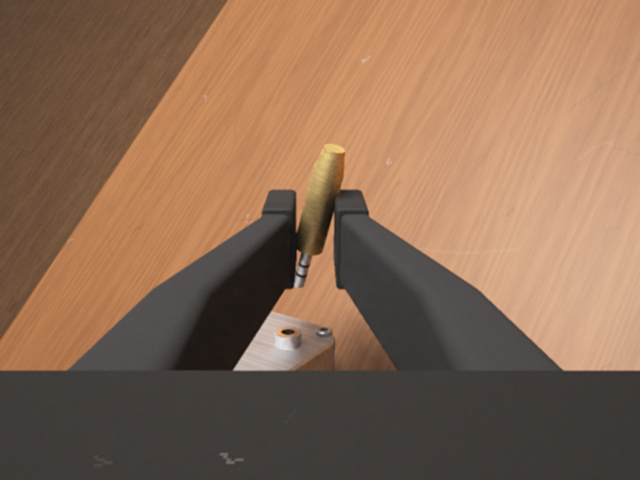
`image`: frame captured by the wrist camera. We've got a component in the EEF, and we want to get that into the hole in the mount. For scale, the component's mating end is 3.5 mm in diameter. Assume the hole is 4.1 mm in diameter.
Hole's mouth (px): (288, 332)
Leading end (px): (298, 285)
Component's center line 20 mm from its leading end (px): (313, 229)
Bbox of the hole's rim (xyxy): [281, 329, 295, 335]
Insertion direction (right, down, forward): [0.00, 0.96, 0.27]
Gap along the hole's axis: 11.2 mm
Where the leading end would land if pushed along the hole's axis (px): (298, 320)
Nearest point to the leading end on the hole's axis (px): (287, 296)
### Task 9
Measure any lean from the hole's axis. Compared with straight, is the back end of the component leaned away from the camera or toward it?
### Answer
Toward the camera
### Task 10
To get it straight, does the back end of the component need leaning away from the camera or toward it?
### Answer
Away from the camera
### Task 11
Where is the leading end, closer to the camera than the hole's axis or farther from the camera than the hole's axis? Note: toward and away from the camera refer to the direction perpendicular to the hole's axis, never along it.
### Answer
Farther
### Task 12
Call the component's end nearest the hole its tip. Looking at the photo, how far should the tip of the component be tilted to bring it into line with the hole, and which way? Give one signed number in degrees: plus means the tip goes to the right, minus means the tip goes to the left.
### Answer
12°
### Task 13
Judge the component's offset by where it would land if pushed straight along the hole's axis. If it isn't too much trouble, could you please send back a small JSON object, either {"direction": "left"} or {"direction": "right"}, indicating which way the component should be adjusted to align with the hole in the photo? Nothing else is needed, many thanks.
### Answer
{"direction": "left"}
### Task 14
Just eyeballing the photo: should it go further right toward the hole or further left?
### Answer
It should go further left.
